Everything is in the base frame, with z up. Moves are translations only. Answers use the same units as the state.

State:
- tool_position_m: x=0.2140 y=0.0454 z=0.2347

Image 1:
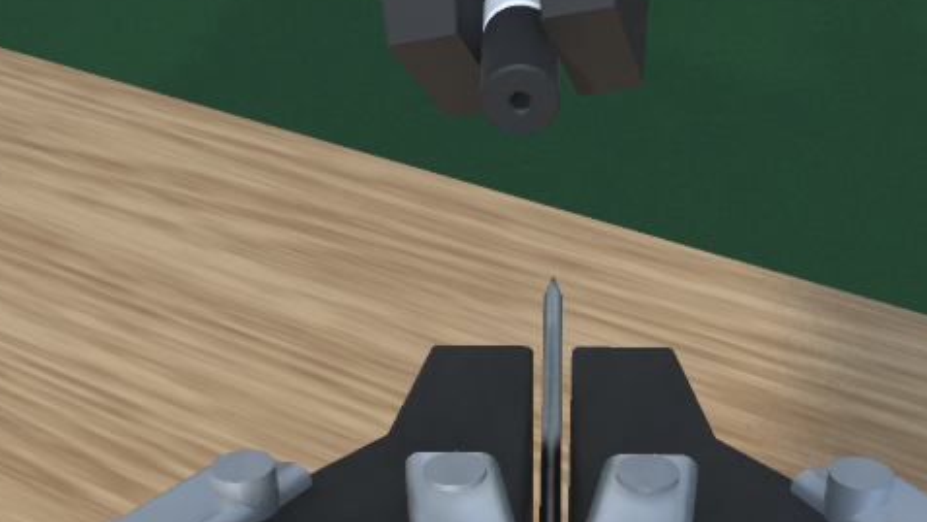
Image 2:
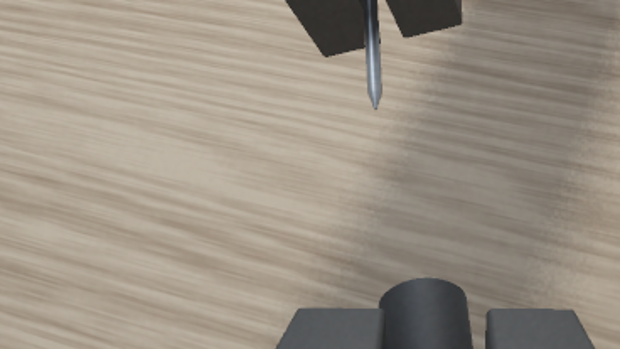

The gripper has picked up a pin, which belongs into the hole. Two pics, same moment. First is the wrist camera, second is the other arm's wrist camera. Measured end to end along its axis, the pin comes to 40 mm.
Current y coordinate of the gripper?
0.0454
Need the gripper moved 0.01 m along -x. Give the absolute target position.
x=0.2040 y=0.0454 z=0.2347
